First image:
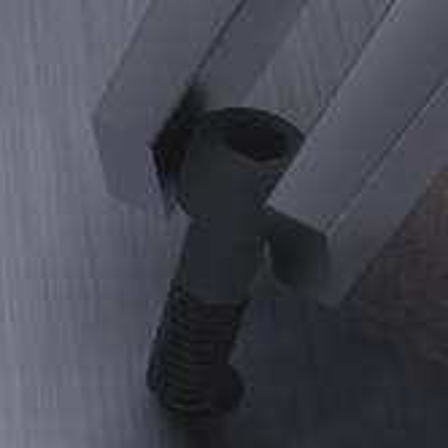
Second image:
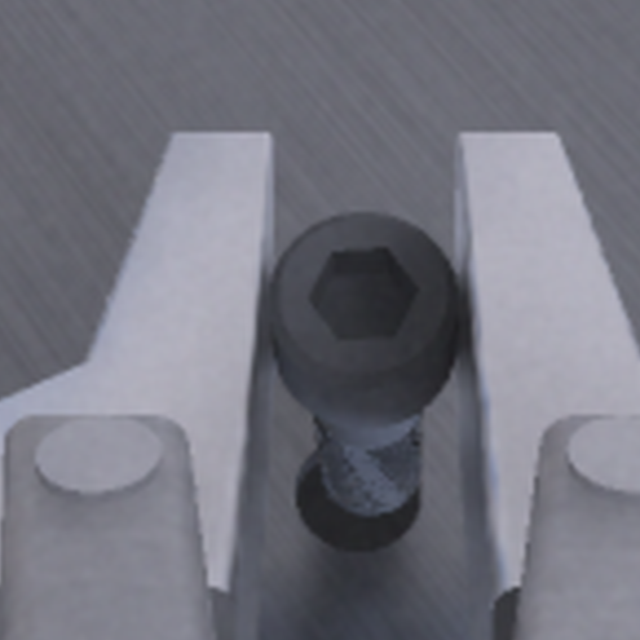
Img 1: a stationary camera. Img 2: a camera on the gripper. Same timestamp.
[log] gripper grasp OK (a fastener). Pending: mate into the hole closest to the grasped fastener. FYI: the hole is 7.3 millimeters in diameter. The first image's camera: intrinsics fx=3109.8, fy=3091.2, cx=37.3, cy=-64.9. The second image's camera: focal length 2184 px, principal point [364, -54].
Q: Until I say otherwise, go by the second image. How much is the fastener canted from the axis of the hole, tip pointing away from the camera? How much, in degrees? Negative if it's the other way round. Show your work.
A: If it were straight, the fastener would be seen about 27° from end-on
It's seen about 20° from end-on
Its rear end leans 27 - 20 = 7° toward the camera, so its tip points away from the camera
Final answer: 7
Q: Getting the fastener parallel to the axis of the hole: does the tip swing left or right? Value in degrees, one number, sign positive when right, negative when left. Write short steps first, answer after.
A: Tip at [370, 466]
20 mm back along its center line: [364, 325]
If it were straight, that would be at [382, 282]
The difference has a component of 15.5 px left
At about 20.07 px/mm, that's 15.5 / 20.07 = 0.8 mm
Its rear end leans asin(0.8 / 20) = 2° that way, so its tip points right
Final answer: -2
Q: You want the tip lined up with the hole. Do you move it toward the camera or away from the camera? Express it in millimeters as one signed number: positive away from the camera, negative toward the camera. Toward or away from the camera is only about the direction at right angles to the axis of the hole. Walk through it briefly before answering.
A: The second image: tip at [370, 466], hole at [358, 491]
The first image: tip at [181, 385], hole at [196, 384]
Let g be the gap along the axis, d the offset away from the second image's camera, and s the offset to the right in the second image
s ≈ 0.6 mm
In the second image it looks 1.4 mm out along the axis: 0.44 g + 0.9 d = 1.4
In the first image it looks -0.3 mm out along the axis: 0.71 g - 0.63 d + 0.3 s = -0.3
Solving: g = 0.5 mm, d = 1.3 mm
Final answer: -1.3
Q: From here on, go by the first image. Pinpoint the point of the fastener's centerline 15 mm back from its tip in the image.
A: [227, 234]
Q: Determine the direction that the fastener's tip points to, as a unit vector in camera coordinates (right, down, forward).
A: [-0.20, 0.83, 0.53]
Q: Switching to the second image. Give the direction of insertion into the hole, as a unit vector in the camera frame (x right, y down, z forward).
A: [-0.03, 0.64, 0.76]
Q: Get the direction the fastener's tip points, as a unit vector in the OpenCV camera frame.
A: [0.02, 0.55, 0.84]
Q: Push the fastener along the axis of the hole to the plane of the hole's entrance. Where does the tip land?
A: [370, 470]
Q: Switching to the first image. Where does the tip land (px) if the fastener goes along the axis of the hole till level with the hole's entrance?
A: [180, 390]
